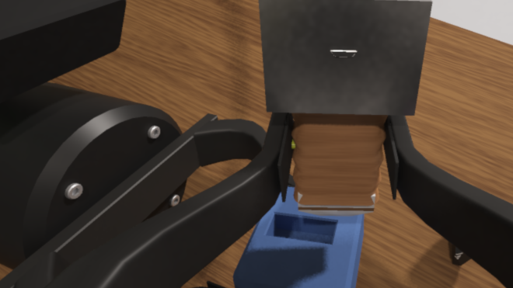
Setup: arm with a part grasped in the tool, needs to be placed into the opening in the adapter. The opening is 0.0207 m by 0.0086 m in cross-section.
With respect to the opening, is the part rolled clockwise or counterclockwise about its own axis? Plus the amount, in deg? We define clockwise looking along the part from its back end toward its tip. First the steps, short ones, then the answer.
Across its tip, its midline runs from (320, 210) to (350, 211)
Matched to the opening, that would run from (320, 208) to (350, 213)
So it's rolled about 11° counterclockwise
=> counterclockwise, 11 degrees

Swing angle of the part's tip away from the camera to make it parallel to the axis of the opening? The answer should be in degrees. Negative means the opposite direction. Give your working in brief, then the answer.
If it were straight, the part would be seen about 43° from end-on
It's seen about 42° from end-on
Its back end leans 43 - 42 = 1° toward the camera, so its tip points away from the camera
=> -1

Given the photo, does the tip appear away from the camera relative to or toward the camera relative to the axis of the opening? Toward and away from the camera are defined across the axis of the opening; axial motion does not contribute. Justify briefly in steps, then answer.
Tip at (335, 211), opening at (301, 227)
Gap along the axis ≈ 12.8 mm
Pushed straight in, it lands at (336, 241)
Its miss has a component of 17.2 px toward the camera
Scale that way ≈ 2.64 px/mm
Offset = 17.2 / 2.64 = 6.5 mm
=> toward

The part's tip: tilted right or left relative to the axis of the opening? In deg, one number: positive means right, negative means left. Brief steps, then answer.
Tip at (335, 211)
50 mm back along its center line: (342, 51)
If it were straight, that would be at (330, 50)
The difference has a component of 11.3 px right
At about 4.5 px/mm, that's 11.3 / 4.5 = 2.5 mm
Its back end leans asin(2.5 / 50) = 3° that way, so its tip points left
=> -3
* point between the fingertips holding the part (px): (338, 120)
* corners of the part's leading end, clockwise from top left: (320, 206), (350, 206), (351, 216), (320, 215)
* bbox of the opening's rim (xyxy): [265, 213, 336, 243]
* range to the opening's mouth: 12.9 cm
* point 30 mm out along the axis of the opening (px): (294, 152)
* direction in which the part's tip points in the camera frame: [-0.04, 0.86, 0.50]
